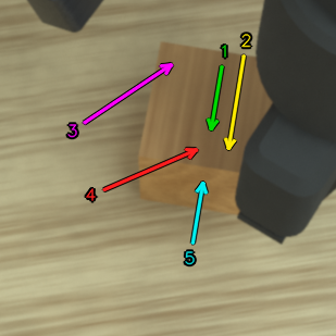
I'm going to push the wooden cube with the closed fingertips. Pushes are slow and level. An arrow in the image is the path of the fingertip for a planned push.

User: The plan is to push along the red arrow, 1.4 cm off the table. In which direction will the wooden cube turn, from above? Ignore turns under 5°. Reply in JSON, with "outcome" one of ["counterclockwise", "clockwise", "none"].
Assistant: {"outcome": "counterclockwise"}
